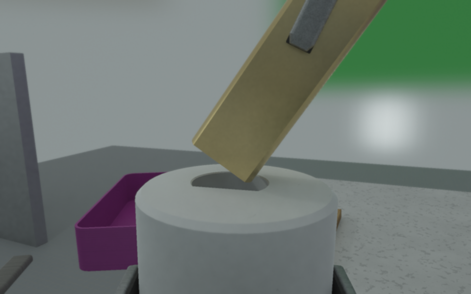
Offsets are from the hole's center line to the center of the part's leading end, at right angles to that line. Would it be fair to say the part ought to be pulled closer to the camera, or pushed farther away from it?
pulled
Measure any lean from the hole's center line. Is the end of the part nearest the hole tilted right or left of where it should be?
left
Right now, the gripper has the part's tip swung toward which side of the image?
Left
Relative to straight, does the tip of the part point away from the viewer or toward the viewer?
away
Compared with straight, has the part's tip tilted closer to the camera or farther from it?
Farther from the camera.
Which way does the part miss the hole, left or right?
left
